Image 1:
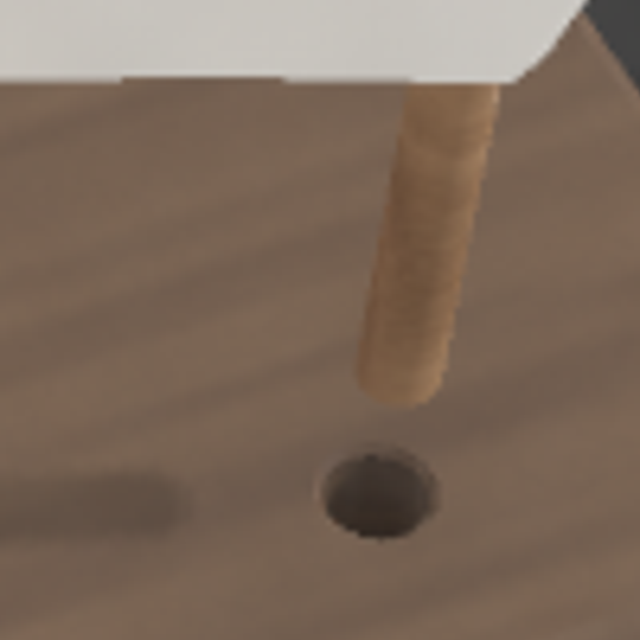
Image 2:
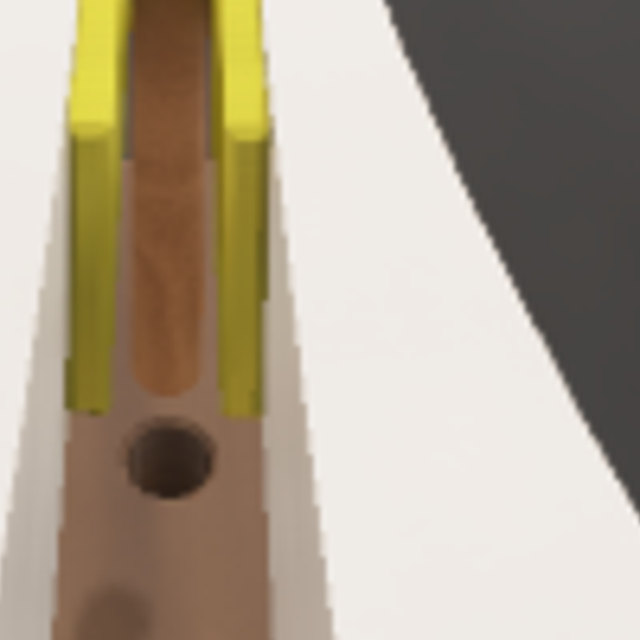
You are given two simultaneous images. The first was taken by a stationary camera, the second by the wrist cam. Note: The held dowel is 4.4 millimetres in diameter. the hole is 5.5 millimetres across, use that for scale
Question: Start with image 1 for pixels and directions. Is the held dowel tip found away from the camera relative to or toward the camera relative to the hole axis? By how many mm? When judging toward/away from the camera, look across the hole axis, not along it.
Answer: away, 0.2 mm
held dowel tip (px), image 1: (397, 373)
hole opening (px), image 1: (376, 491)
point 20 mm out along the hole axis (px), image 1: (426, 240)
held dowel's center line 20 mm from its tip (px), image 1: (448, 113)
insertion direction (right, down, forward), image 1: [0.03, 0.57, 0.82]
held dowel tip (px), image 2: (167, 367)
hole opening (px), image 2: (168, 458)
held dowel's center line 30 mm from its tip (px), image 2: (169, 31)
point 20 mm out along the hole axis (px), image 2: (171, 257)
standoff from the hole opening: 9.4 mm
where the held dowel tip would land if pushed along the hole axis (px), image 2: (165, 457)
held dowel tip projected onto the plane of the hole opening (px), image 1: (375, 488)
